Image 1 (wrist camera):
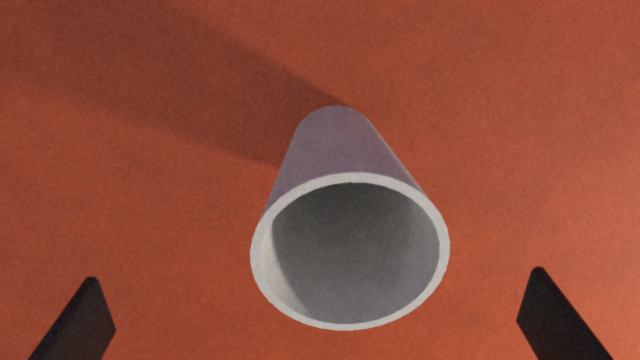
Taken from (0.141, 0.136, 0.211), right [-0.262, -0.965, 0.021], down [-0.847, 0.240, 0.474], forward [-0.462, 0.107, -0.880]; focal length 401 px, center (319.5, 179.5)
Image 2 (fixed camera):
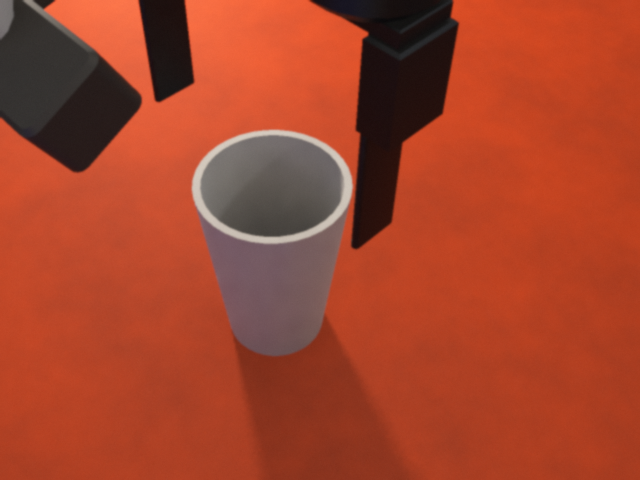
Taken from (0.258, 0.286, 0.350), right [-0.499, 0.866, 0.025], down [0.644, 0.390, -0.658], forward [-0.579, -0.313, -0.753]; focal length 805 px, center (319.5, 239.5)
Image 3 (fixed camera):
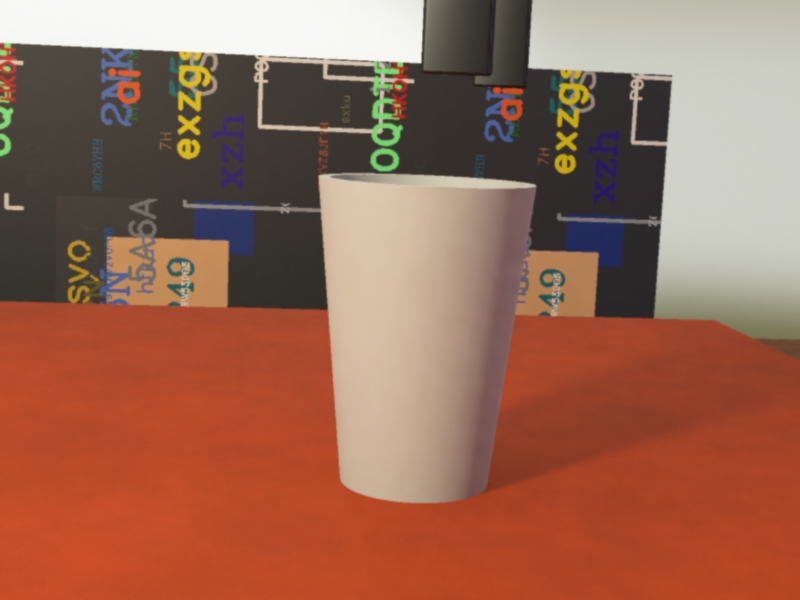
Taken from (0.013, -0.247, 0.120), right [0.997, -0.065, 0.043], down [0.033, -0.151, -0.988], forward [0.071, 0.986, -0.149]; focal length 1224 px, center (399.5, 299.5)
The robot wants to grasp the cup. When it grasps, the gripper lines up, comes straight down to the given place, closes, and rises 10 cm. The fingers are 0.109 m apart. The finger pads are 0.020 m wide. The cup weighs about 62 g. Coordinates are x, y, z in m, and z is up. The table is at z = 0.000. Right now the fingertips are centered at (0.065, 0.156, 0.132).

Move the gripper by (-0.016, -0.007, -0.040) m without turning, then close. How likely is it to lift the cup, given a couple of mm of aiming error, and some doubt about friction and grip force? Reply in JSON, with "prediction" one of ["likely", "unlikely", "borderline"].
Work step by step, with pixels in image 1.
Open fingertips: (196, 248) and (491, 241)
Their height above the table: 0.092 m
Way in: clear.
The fingers overlap it by 0.008 m from their tips.
Width at the pads: 0.069 m
Once gripped, the pads press on it head-on.
Weight: about 62 g
Center of mass: (340, 188), 0.002 m horizontally from the middle of where it's gripped
The pads can hold that.
Answer: {"prediction": "likely"}
